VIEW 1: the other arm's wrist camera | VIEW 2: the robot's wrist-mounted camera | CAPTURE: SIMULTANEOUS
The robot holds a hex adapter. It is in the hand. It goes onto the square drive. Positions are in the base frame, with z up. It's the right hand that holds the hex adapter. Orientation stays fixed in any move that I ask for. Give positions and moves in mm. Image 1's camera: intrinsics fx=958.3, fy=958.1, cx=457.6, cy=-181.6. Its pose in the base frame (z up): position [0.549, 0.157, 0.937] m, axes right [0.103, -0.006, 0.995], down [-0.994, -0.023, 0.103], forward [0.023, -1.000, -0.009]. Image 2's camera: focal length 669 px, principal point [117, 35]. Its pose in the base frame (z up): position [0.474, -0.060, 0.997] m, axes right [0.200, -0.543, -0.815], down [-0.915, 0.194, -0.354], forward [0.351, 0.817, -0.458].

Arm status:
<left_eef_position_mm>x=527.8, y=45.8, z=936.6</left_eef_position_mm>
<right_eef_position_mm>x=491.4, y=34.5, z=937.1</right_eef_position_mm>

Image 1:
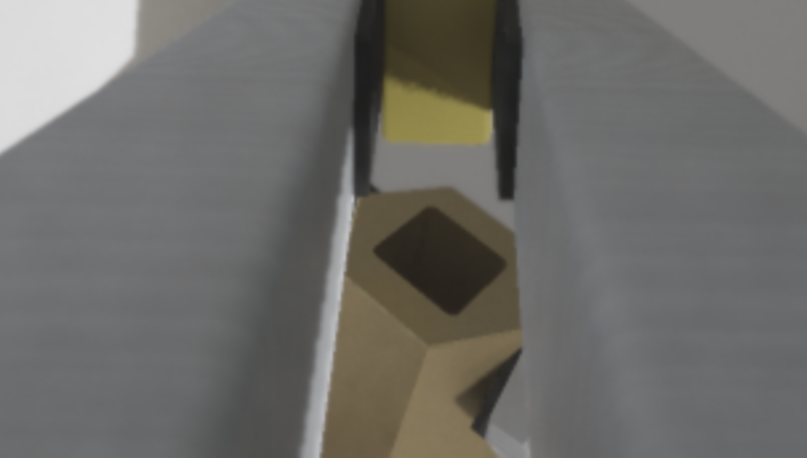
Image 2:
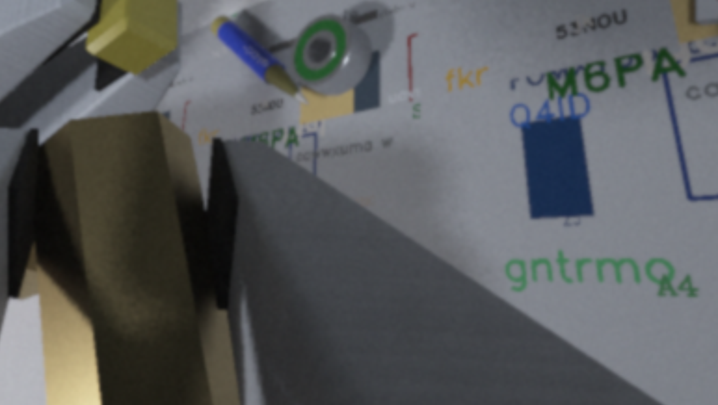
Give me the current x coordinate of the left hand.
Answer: 527.8
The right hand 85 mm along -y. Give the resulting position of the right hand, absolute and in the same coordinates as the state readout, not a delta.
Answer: x=491.4, y=-50.5, z=937.1
